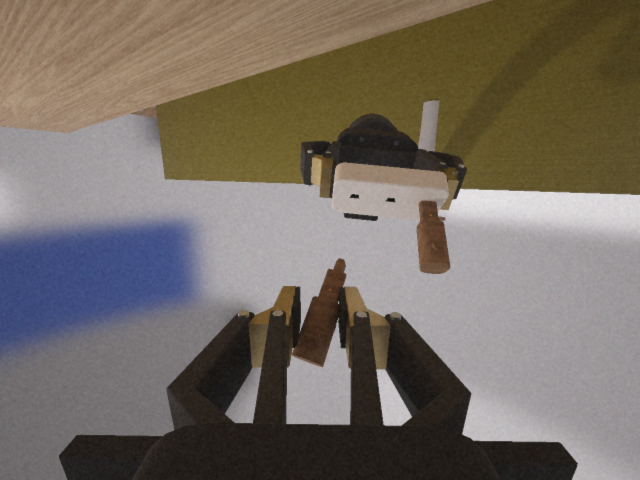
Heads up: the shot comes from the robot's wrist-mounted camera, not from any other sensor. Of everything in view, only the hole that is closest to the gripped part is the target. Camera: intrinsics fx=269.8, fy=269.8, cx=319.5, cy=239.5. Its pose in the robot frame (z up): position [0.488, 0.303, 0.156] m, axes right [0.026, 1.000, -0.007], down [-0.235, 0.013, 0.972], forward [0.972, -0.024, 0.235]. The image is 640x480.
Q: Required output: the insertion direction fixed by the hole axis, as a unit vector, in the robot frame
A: [0.70, 0.09, -0.71]
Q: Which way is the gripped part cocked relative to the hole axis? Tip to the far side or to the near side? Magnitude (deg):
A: 1 deg to the near side
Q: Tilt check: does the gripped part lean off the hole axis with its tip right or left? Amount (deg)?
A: 13 deg right
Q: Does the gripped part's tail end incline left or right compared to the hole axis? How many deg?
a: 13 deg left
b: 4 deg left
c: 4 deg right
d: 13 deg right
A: a
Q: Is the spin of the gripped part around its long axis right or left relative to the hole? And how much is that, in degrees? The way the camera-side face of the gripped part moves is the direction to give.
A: Can't tell exactly from this view: probably between 28 deg left and 10 deg right. I'd look again from closer, or from another side.
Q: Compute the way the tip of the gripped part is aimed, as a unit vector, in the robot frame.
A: [0.65, 0.31, -0.70]
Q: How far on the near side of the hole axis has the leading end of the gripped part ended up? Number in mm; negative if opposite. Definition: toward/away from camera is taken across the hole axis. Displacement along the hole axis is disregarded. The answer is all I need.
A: 4
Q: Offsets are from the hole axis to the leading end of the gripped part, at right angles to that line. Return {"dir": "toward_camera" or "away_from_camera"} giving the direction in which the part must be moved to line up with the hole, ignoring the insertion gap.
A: {"dir": "away_from_camera"}
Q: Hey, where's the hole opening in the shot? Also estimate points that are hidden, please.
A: (354, 196)
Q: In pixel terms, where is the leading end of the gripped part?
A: (341, 259)
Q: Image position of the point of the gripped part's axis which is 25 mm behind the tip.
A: (328, 297)
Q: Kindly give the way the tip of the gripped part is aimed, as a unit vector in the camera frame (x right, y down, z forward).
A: [0.33, -0.83, 0.46]
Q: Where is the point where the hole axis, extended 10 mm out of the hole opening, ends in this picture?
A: (354, 207)
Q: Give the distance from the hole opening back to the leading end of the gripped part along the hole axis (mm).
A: 53
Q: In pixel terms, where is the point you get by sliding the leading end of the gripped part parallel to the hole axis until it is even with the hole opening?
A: (347, 192)
